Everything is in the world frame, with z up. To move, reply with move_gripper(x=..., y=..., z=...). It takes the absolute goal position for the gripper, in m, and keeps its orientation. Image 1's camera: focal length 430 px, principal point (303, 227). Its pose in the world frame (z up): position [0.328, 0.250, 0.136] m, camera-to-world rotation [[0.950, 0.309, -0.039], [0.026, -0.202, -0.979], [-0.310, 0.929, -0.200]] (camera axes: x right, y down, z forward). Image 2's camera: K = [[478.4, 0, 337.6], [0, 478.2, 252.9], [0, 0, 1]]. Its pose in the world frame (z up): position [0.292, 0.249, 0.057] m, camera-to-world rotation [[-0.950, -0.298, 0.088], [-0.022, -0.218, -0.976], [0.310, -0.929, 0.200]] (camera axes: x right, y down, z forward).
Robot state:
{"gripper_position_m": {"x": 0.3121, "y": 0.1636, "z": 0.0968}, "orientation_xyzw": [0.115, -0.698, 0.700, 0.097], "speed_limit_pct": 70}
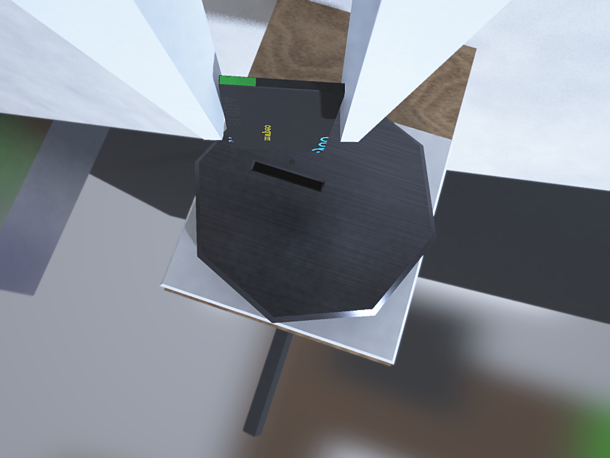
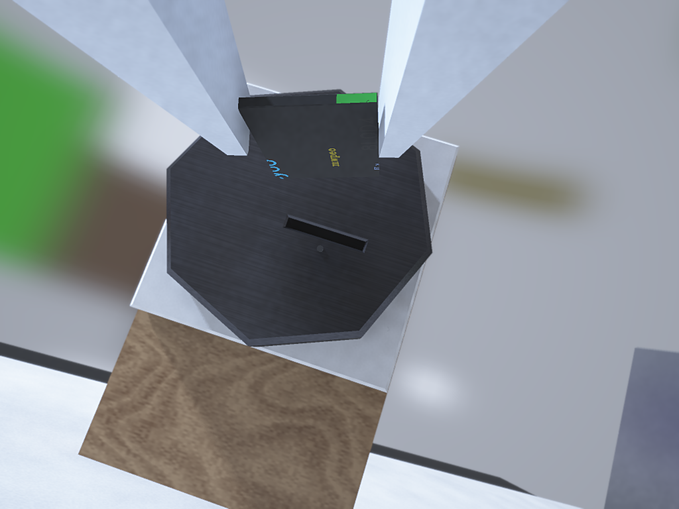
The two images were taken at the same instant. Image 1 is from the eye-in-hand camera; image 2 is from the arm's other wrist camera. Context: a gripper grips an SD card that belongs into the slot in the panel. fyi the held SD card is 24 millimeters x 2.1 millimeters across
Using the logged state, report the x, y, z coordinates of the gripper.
{"x": 0.3121, "y": 0.1636, "z": 0.0968}

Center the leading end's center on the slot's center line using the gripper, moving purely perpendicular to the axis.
move_gripper(x=0.3119, y=0.1636, z=0.0917)

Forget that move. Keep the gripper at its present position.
move_gripper(x=0.3121, y=0.1636, z=0.0968)
